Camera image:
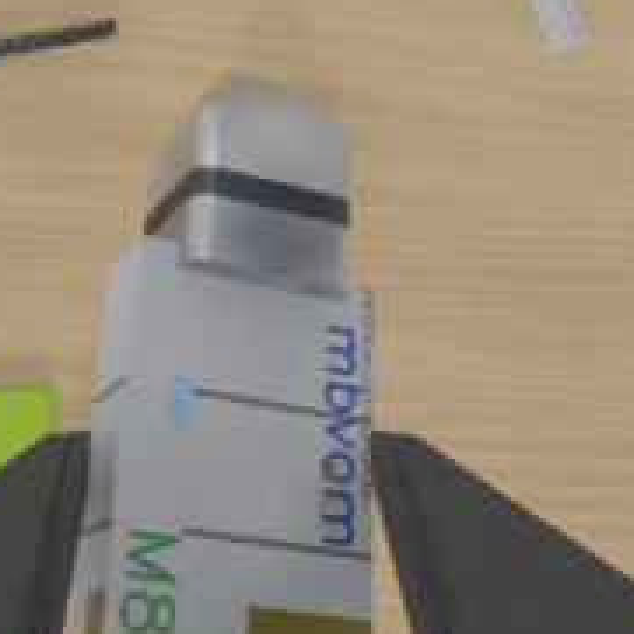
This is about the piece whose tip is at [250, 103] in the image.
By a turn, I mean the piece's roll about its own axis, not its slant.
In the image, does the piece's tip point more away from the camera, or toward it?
Away
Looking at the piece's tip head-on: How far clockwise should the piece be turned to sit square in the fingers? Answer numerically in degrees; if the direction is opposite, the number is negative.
22.1
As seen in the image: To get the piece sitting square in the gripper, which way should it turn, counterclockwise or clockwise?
Counterclockwise
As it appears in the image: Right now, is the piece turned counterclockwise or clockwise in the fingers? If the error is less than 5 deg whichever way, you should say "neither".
Clockwise
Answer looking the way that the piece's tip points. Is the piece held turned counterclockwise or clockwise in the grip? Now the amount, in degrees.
22.1 deg clockwise
